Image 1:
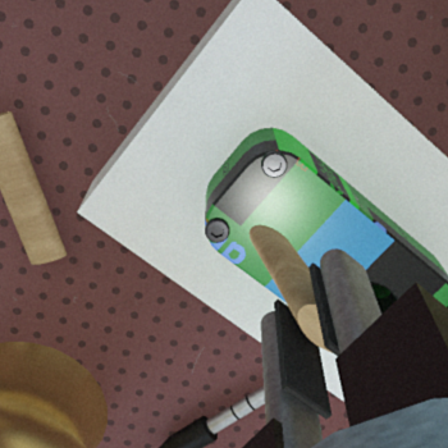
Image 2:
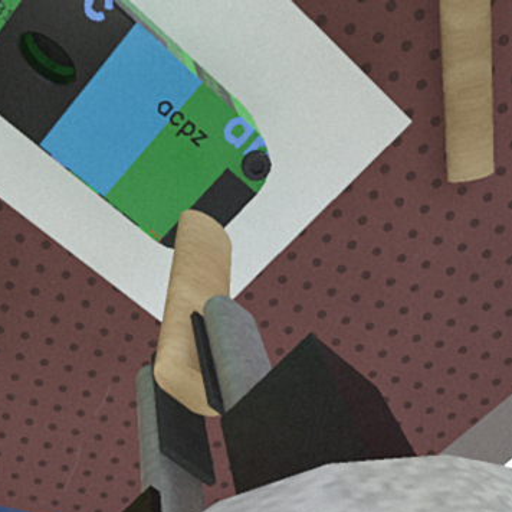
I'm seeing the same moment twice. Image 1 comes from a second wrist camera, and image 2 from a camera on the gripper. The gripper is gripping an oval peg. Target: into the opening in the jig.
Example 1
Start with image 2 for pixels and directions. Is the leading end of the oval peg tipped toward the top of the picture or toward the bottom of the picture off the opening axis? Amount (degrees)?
6 degrees up
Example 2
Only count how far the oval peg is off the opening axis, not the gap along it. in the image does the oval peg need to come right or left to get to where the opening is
left
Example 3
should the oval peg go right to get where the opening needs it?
no
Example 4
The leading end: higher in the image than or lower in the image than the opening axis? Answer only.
Lower
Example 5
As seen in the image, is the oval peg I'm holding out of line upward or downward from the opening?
downward
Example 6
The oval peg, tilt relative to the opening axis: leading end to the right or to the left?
Right
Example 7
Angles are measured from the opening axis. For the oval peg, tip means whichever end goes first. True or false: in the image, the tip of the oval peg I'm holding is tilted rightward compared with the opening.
True
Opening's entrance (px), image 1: x=380, y=299
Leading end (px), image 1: x=272, y=244
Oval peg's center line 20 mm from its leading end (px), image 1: x=289, y=271
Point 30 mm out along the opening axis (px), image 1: x=404, y=352
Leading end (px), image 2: x=205, y=233
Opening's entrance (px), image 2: x=46, y=59
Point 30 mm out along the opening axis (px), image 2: x=30, y=89
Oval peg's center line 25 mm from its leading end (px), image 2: x=199, y=297
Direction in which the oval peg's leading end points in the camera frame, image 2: [0.12, -0.57, 0.81]
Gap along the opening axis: 26.9 mm
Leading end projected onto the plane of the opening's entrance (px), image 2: x=197, y=190
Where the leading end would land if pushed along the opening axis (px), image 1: x=265, y=206
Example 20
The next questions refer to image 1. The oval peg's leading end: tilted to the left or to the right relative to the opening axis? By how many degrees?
8 degrees left
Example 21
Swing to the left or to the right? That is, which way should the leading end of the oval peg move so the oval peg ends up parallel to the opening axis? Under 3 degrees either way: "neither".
Right
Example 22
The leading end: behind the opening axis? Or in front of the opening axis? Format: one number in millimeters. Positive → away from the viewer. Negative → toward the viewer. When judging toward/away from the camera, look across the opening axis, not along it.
-38.8
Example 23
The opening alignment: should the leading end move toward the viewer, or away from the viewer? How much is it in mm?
38.8 mm away
